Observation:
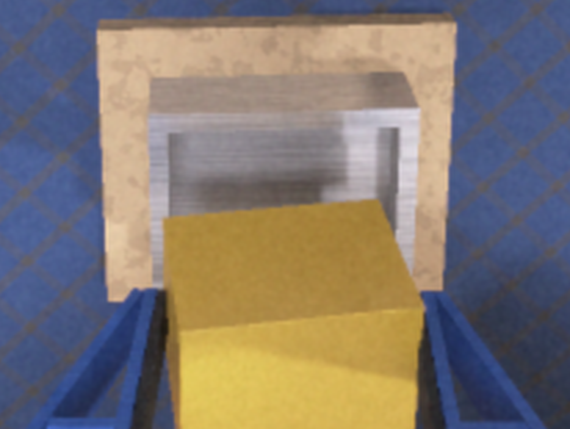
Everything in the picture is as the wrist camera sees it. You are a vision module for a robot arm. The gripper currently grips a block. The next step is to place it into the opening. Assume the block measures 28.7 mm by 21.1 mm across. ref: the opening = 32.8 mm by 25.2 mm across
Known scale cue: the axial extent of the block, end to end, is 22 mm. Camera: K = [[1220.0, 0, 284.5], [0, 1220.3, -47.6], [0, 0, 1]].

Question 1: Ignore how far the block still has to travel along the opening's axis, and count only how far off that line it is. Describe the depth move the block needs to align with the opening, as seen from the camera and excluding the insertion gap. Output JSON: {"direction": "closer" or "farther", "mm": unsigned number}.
{"direction": "closer", "mm": 2.3}
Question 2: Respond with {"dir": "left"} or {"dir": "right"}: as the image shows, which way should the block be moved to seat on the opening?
{"dir": "right"}
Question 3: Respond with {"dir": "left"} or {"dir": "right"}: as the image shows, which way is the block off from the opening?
{"dir": "left"}
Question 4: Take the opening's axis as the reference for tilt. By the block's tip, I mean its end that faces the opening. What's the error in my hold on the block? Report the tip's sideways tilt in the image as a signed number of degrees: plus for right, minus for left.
-5°
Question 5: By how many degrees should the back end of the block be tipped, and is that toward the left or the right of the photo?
5°, toward the left.
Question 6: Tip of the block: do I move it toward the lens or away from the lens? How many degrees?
Away from the lens, 7°
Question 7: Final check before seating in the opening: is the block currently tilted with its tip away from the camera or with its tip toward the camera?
It is tilted with its tip 7° toward the camera.
